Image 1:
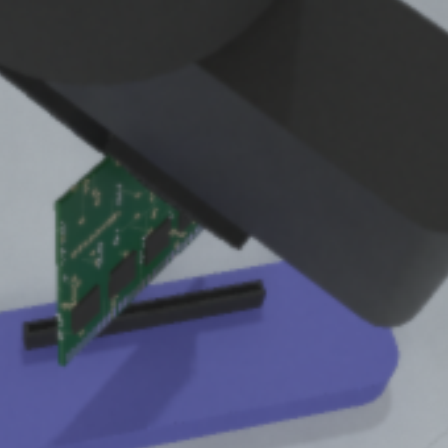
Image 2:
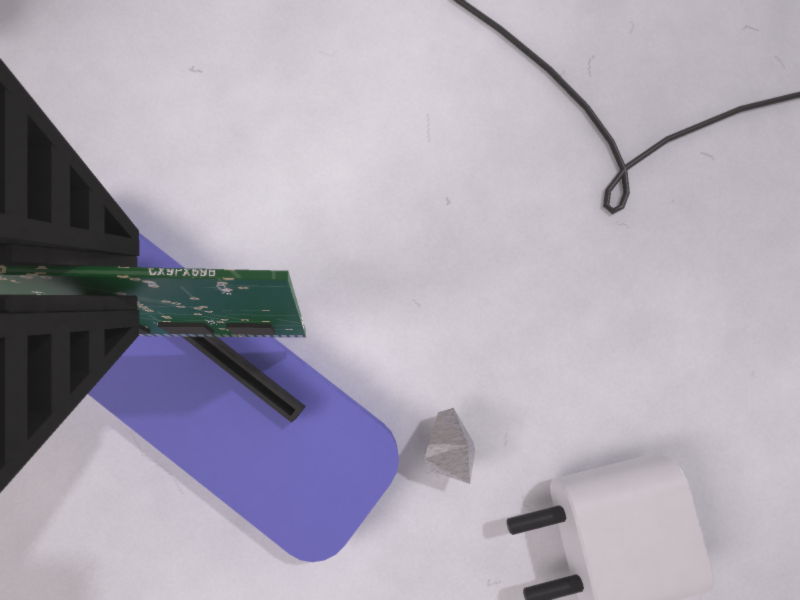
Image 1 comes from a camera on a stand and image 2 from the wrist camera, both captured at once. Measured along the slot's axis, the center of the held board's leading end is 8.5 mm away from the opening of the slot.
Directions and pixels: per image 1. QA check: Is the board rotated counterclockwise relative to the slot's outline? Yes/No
Yes
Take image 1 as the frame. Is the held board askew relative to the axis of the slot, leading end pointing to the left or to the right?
Right
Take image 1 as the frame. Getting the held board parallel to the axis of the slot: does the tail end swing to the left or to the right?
Right
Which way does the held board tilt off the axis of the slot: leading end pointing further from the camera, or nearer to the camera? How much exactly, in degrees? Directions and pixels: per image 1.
Nearer, 7.6°
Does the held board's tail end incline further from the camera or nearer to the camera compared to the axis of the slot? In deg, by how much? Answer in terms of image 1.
Further, 7.6°
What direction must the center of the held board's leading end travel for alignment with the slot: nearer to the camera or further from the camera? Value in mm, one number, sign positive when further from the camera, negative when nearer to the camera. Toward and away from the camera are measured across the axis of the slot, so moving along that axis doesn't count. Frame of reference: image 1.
1.1
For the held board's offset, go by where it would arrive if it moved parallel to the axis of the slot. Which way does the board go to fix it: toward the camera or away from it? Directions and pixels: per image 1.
Away from the camera, 1.1 mm.
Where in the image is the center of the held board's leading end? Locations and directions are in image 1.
(137, 291)
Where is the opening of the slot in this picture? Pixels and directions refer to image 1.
(145, 307)
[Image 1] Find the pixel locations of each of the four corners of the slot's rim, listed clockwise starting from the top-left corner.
(29, 324), (256, 283), (258, 290), (31, 331)
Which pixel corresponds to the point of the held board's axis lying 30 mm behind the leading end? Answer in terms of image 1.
(142, 207)
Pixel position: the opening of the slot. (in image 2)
(201, 341)
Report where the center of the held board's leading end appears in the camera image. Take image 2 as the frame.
(181, 333)
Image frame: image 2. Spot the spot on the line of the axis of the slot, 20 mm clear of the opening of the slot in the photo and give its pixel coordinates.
(171, 338)
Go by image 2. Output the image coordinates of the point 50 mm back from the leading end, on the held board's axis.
(91, 280)
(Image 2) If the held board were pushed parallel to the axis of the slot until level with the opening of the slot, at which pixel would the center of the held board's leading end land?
(193, 334)
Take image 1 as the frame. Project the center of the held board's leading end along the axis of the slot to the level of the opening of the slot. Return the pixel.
(135, 309)
